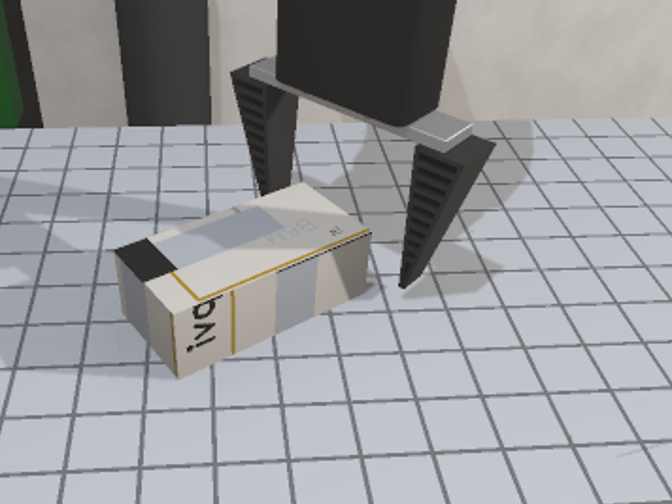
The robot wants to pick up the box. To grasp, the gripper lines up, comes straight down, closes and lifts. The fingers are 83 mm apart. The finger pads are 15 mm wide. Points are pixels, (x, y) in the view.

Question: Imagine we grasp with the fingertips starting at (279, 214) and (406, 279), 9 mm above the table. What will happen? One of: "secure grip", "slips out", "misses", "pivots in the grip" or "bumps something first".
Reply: slips out
